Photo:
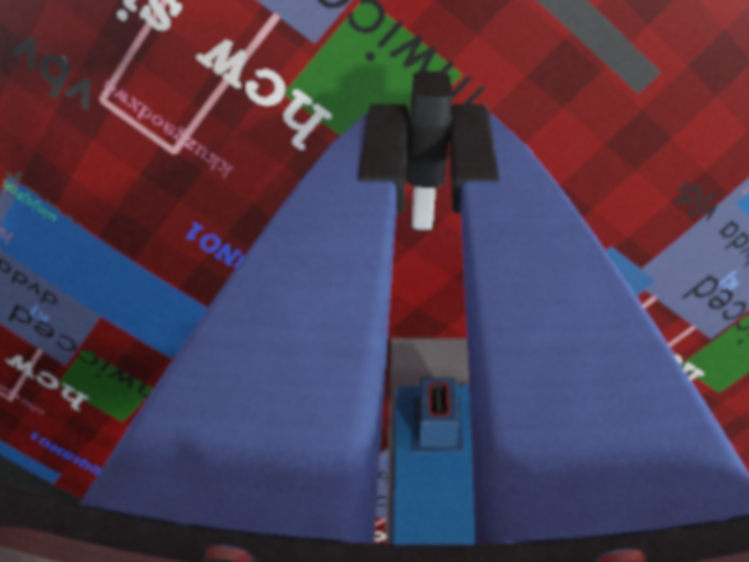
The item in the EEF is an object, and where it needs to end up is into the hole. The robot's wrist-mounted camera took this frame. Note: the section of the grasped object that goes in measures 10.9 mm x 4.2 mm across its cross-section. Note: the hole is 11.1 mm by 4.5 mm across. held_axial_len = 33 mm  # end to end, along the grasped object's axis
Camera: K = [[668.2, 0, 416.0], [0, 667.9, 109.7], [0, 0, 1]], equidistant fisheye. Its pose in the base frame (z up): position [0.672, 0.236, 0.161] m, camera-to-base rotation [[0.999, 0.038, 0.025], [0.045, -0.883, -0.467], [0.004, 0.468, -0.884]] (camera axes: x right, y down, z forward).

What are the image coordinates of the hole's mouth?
(439, 398)
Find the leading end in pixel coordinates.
(422, 215)
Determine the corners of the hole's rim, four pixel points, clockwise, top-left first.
(430, 384), (445, 384), (447, 413), (431, 413)
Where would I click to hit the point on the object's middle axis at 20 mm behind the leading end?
(427, 138)
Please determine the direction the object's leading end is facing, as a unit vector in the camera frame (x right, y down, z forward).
[-0.06, 0.90, 0.44]
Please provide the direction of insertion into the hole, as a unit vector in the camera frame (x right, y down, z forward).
[-0.01, 0.88, 0.47]
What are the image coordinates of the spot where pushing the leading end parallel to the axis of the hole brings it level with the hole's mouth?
(419, 397)
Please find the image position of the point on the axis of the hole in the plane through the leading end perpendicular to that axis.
(447, 216)
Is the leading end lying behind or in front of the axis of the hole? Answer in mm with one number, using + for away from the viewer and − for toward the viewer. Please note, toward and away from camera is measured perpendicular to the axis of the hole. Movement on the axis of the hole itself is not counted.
0.3
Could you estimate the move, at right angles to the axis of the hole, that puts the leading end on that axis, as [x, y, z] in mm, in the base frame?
[5.8, 0.2, 0.6]
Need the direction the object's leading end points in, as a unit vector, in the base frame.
[-0.01, -1.00, 0.03]
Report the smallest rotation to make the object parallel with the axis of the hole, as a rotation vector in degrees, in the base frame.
[2, 0, 3]
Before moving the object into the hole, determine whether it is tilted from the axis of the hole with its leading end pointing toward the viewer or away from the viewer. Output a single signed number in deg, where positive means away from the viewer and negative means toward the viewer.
-2
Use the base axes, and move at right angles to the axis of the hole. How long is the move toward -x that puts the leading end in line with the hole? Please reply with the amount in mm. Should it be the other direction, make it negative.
-5.8
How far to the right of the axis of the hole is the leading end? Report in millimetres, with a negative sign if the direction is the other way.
-5.8
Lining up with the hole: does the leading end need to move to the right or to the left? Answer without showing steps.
right
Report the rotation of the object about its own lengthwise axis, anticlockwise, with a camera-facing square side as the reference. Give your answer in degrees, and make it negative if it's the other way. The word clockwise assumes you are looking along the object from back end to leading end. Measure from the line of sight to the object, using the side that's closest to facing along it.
2
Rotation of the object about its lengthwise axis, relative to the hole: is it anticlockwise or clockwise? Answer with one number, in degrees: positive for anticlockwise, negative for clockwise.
-1
